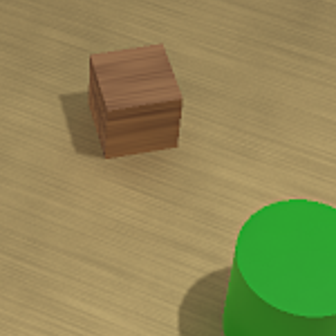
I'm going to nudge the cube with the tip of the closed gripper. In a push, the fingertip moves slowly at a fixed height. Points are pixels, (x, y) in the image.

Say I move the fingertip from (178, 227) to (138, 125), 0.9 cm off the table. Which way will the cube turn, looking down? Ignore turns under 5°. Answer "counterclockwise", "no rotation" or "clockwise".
no rotation
